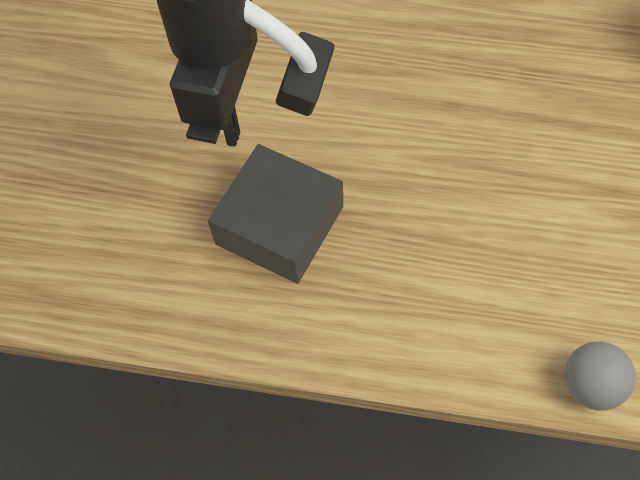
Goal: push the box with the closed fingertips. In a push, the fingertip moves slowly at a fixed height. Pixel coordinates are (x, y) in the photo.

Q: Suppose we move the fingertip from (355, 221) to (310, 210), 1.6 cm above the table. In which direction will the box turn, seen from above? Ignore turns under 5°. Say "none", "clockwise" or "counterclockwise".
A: counterclockwise
